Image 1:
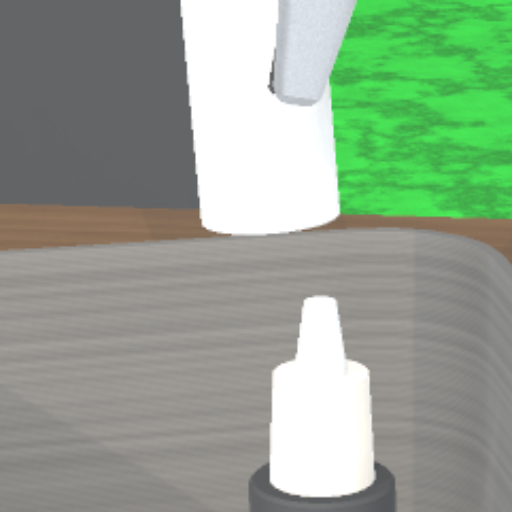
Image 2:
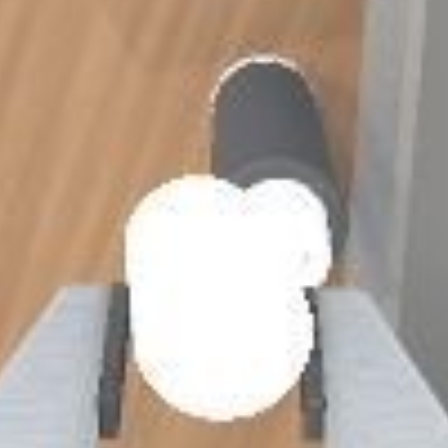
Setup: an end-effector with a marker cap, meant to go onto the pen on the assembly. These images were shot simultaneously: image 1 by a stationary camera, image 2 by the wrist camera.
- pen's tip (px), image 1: (320, 301)
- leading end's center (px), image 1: (271, 219)
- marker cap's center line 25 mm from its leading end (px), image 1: (255, 38)
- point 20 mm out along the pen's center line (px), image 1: (318, 166)
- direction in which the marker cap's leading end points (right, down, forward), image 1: [0.07, 0.95, 0.31]
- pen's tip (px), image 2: (285, 280)
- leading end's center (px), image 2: (198, 248)
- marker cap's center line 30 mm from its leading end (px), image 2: (216, 312)
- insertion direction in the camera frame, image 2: [0.03, -0.30, 0.95]
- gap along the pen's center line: 16 mm
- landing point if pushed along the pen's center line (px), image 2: (199, 214)
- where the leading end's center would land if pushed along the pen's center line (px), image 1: (273, 332)
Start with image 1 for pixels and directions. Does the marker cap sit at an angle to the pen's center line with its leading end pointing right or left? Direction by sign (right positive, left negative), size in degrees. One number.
4
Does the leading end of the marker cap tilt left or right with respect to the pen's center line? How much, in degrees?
right, 4°
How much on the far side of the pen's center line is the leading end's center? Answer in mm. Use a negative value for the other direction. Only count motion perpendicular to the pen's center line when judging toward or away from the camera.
-14
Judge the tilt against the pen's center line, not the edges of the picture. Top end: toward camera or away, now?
away
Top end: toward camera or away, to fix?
toward
